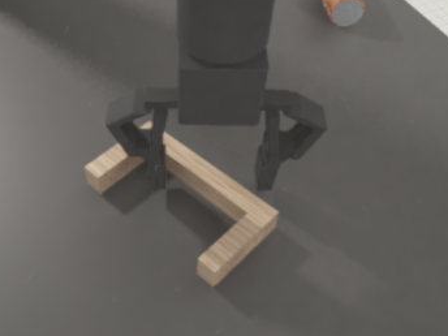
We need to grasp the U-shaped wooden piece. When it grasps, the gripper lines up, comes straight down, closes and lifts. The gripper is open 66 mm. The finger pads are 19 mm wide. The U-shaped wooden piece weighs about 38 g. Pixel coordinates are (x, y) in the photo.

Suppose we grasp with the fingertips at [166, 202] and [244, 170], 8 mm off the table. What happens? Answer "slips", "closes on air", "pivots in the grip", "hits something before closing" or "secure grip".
secure grip
